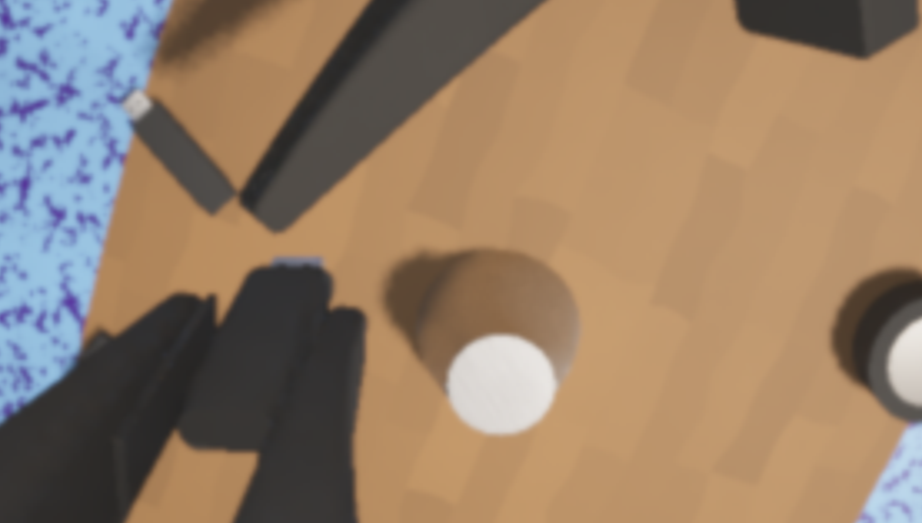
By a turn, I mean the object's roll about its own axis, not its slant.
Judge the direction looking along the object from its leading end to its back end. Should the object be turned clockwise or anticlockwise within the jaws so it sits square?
Anticlockwise
